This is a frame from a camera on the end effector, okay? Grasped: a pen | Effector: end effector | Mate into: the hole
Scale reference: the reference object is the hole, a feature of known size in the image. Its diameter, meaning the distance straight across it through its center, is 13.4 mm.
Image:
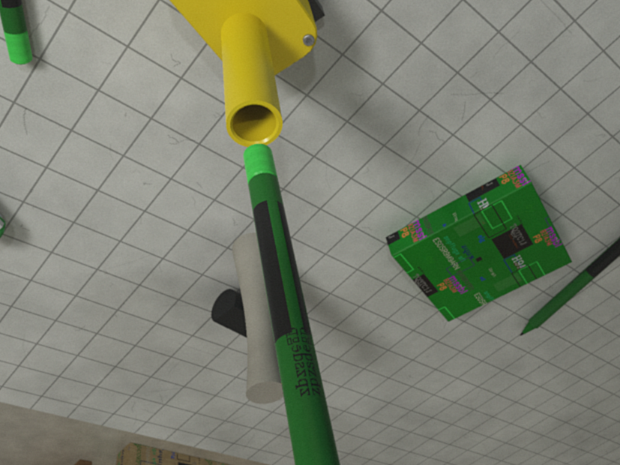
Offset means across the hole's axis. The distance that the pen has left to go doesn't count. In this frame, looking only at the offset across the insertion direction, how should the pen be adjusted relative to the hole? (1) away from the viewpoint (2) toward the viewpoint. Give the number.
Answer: 2

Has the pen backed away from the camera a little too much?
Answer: Yes

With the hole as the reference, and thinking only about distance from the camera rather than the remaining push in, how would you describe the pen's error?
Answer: Further from the camera than the target

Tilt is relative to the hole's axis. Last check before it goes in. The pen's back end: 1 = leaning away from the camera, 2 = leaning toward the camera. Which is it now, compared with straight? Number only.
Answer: 1

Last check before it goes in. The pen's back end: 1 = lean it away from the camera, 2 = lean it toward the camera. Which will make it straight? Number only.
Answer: 2

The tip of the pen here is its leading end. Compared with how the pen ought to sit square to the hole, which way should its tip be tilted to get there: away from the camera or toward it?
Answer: Away from the camera

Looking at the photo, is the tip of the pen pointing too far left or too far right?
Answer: It's pointing too far left.
